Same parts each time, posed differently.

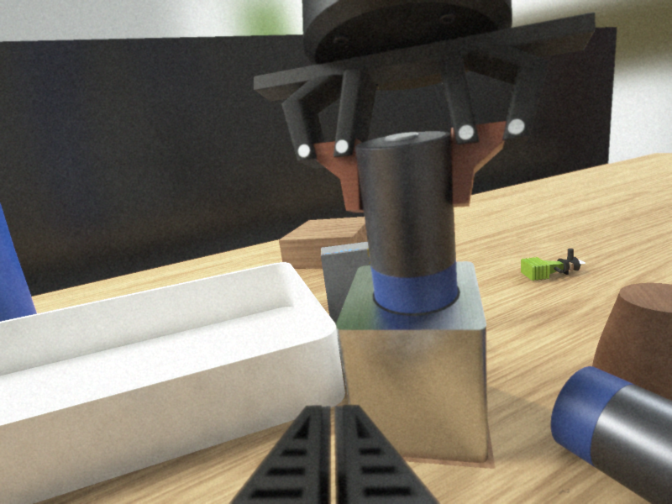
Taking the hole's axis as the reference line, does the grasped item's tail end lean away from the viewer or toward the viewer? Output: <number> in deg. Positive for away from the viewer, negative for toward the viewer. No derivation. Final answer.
0

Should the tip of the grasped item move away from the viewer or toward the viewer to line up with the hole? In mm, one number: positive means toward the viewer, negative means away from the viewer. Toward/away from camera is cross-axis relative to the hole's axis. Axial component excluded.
0.0
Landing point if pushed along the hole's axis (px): (415, 292)

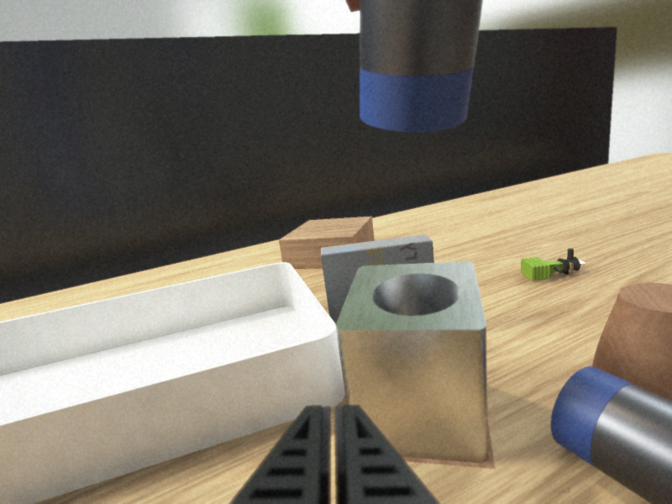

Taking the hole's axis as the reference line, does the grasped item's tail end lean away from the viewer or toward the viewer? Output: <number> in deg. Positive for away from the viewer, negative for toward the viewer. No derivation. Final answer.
-11

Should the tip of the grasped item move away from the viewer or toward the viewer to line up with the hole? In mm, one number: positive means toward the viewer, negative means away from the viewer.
-10.5
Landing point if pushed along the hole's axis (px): (426, 305)

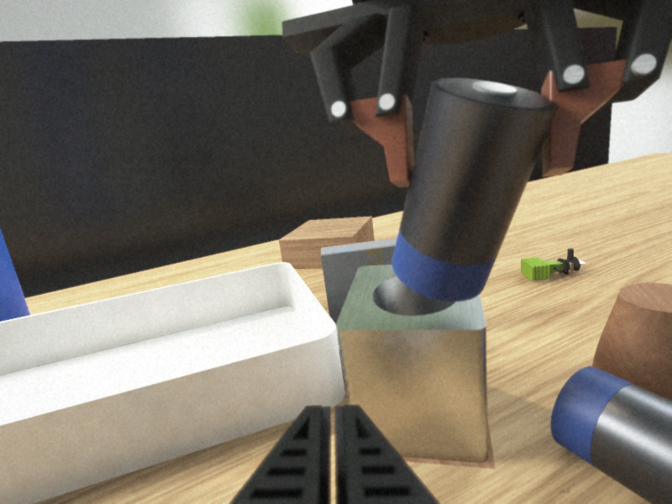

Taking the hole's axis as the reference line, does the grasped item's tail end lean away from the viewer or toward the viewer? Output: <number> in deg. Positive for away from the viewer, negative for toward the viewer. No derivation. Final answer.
-11

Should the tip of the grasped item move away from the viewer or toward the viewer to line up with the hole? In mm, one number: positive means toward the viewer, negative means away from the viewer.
-13.9
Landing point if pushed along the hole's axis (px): (440, 309)

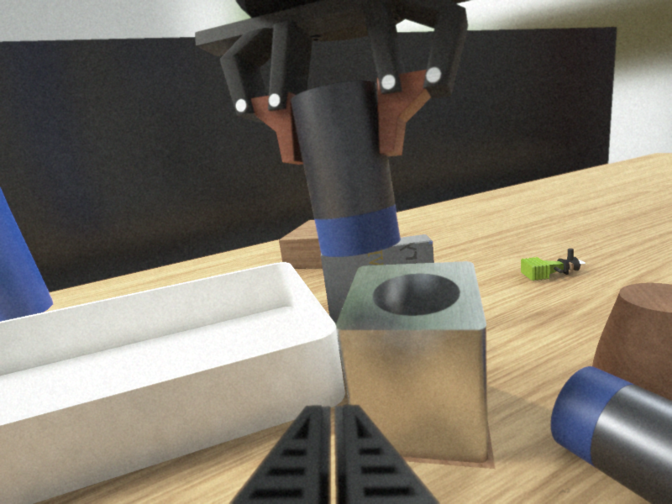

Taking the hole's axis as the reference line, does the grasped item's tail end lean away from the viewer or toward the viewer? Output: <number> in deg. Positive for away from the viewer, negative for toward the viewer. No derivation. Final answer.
10

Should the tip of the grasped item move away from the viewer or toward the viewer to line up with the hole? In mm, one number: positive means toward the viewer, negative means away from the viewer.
7.3
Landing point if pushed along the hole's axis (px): (366, 289)

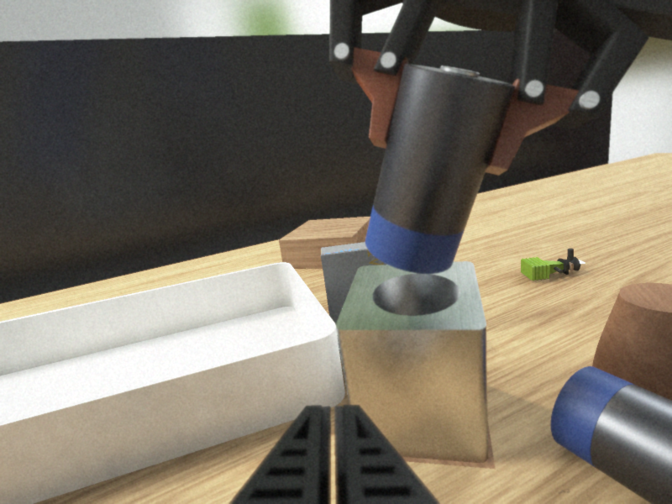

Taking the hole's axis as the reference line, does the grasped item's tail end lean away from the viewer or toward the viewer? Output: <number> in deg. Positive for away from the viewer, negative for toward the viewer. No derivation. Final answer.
-5

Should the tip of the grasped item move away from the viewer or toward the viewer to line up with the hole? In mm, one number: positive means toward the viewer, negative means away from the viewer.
-6.7
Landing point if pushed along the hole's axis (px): (413, 301)

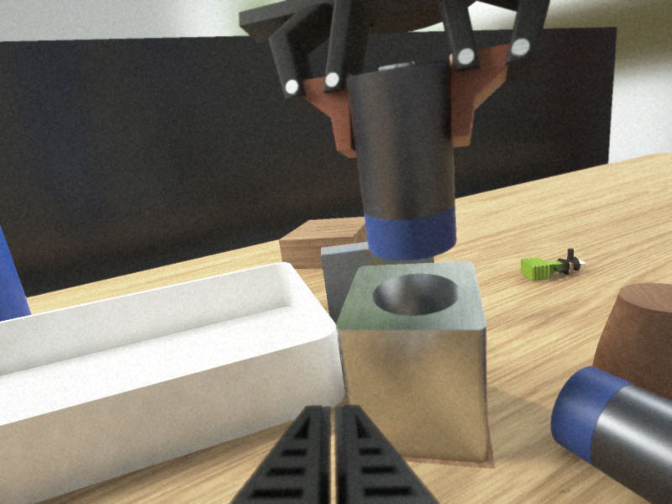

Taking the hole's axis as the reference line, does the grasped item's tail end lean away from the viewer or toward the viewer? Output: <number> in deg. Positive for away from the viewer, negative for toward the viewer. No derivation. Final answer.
0

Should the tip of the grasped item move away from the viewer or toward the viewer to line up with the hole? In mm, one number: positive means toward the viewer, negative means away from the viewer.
-2.2
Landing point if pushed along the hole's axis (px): (416, 295)

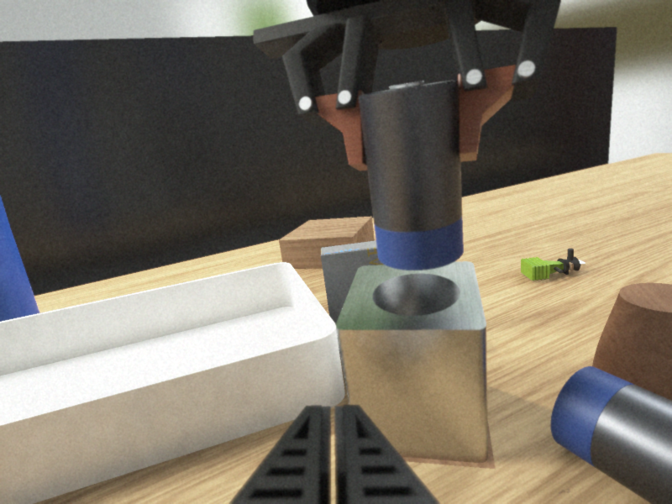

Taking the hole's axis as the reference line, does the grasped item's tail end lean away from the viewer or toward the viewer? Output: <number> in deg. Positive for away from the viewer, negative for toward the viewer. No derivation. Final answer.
0

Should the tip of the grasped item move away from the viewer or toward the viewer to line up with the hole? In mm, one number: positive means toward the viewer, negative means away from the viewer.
1.9
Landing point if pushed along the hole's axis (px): (422, 289)

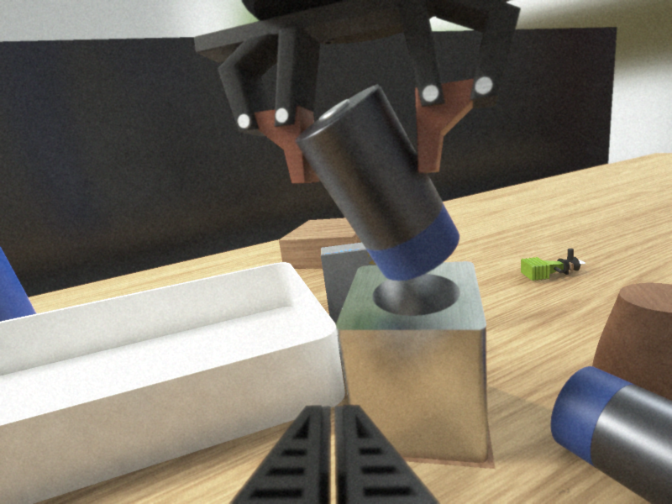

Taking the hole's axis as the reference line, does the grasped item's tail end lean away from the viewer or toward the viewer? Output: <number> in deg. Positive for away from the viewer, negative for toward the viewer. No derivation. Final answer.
-8

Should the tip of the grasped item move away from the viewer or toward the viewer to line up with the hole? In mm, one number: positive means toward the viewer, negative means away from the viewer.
-0.4
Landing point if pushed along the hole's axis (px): (422, 292)
